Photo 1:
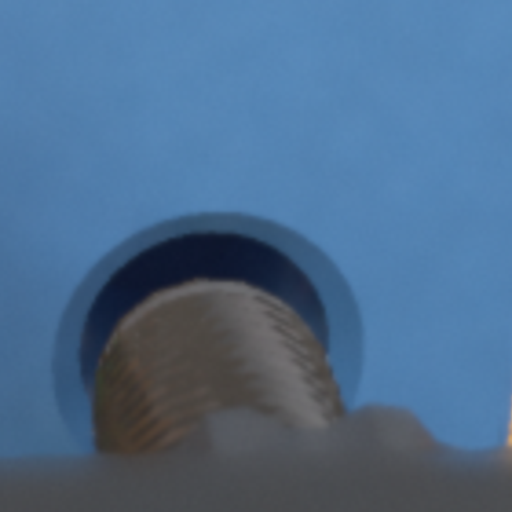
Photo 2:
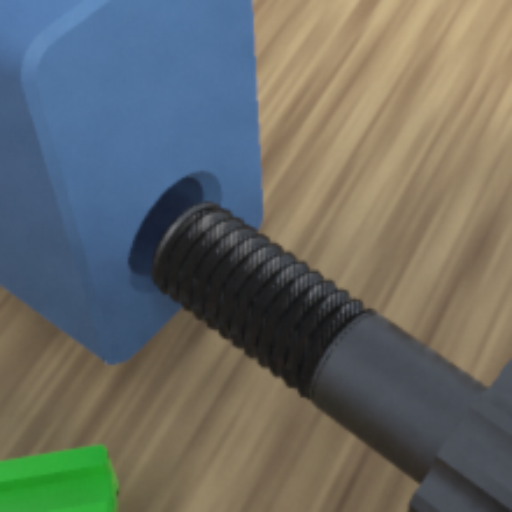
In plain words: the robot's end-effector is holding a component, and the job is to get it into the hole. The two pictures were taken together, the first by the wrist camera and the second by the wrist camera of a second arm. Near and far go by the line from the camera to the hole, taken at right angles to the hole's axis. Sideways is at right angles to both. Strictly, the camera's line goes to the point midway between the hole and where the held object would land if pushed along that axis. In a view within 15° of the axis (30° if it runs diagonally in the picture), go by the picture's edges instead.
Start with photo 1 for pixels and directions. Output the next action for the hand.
Tilt the component's back end 2.5 degrees right and 3.1 degrees to the far side, pivoting on its tip. Move the component 0.0011 m to the near side. Then guide it straight in.
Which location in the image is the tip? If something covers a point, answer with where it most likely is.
[209, 389]
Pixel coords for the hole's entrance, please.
[207, 361]
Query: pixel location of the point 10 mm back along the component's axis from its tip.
[220, 444]
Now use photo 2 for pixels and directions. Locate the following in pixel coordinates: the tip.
[186, 244]
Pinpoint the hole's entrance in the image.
[176, 233]
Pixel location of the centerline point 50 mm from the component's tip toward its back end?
[455, 436]
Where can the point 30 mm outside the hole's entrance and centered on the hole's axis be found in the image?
[336, 337]
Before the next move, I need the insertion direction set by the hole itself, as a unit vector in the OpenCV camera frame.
[-0.79, -0.49, 0.36]
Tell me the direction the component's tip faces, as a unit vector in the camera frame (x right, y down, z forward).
[-0.75, -0.51, 0.42]
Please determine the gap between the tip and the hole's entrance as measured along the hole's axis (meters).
0.0019 m
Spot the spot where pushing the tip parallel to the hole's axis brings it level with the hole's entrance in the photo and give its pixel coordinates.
[177, 238]
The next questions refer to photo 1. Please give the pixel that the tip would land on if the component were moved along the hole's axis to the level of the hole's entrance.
[205, 378]
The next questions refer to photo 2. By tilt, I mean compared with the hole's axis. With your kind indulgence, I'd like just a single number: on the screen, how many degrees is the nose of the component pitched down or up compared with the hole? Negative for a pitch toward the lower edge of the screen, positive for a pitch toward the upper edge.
+2.1°
